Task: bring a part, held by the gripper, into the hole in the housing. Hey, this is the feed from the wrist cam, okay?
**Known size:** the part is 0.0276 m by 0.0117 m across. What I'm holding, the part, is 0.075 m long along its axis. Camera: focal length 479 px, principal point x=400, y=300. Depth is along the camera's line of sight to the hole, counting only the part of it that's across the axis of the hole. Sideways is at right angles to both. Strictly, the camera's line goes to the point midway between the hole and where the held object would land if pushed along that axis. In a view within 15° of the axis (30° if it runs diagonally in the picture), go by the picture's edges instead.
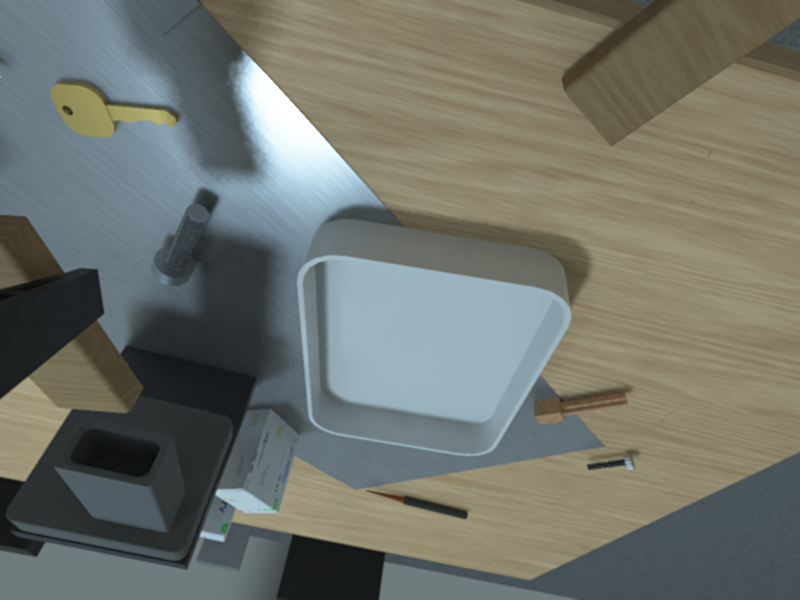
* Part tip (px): x=100, y=396
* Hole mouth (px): x=115, y=450
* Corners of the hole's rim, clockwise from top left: x=86, y=424, x=162, y=441, x=145, y=477, x=64, y=459
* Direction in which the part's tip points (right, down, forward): [0.00, 0.70, 0.72]
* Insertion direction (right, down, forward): [-0.26, 0.62, 0.74]
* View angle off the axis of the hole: 25.2°

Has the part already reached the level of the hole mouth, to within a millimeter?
No
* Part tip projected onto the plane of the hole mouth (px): x=119, y=439

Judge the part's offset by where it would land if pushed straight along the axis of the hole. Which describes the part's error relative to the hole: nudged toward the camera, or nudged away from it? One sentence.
It's nudged away from the camera.

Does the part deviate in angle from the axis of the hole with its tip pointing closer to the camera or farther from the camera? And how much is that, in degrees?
12.8° closer

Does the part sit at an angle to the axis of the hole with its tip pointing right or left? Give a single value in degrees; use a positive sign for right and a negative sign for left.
+8.9

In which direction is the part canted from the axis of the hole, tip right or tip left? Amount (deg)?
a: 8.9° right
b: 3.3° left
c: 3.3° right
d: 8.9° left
a
